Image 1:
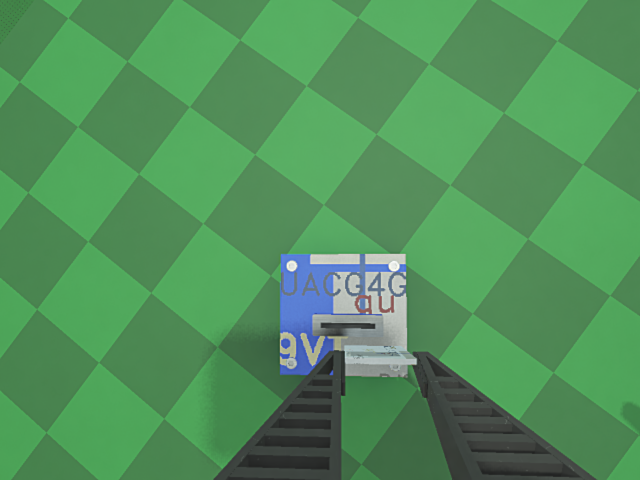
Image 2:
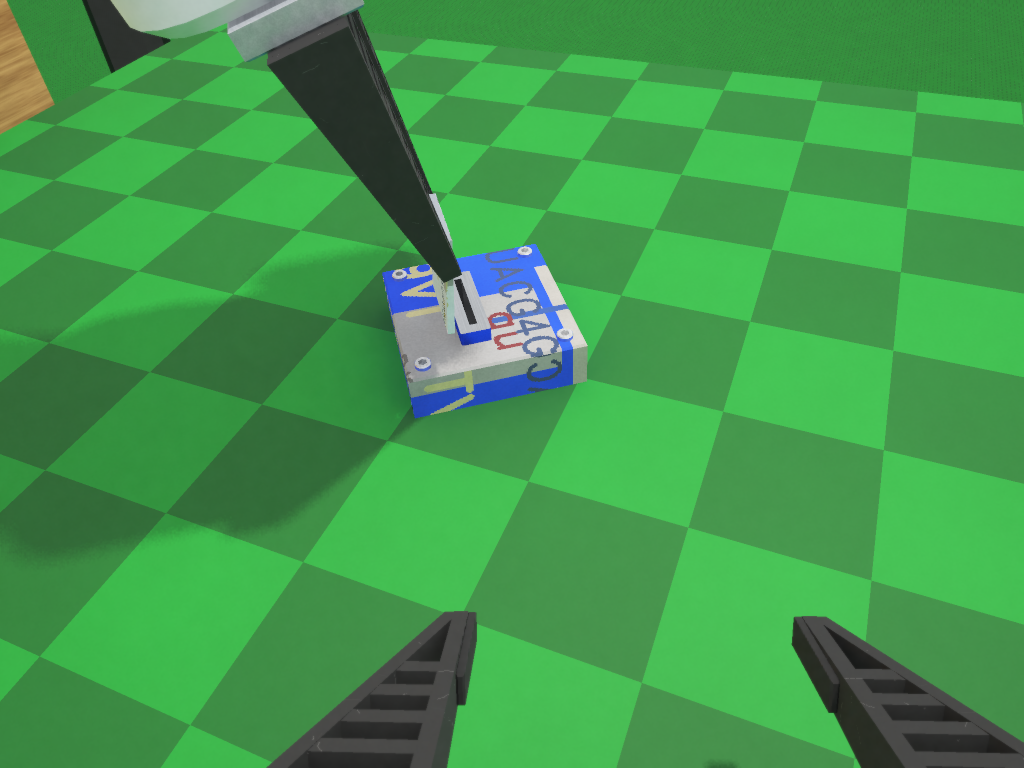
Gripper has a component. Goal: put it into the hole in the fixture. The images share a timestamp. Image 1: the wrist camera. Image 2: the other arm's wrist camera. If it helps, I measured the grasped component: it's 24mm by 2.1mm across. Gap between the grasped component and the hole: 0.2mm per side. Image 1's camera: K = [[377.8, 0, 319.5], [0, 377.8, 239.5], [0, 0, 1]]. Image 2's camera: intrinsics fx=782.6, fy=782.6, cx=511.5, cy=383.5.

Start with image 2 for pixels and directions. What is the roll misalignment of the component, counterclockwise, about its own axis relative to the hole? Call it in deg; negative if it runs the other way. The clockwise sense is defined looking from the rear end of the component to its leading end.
0
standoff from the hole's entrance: 6.8 mm
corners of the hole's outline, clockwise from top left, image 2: [453, 279], [461, 278], [477, 323], [469, 324]

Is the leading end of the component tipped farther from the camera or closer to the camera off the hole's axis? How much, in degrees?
1 degree farther

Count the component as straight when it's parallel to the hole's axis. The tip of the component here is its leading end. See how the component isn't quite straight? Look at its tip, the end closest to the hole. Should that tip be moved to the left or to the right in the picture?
Right

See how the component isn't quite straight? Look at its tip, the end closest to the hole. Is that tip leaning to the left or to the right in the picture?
Left
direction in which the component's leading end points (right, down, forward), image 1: [0.05, 0.15, 0.99]

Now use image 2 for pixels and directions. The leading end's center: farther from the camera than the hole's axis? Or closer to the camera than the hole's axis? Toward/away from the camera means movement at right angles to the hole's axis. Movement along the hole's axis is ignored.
closer

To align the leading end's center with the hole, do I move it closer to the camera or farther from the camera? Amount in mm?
11.5 mm farther
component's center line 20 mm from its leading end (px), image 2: [441, 253]
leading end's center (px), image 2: [443, 308]
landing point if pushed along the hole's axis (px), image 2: [446, 326]
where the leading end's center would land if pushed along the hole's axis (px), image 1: [371, 345]
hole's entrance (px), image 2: [465, 300]
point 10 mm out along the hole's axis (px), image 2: [462, 275]
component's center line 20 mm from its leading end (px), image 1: [377, 355]
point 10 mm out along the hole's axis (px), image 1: [347, 329]
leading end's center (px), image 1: [372, 348]
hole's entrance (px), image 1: [347, 325]

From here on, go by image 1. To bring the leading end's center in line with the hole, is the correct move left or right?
left

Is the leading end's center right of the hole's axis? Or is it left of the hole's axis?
right
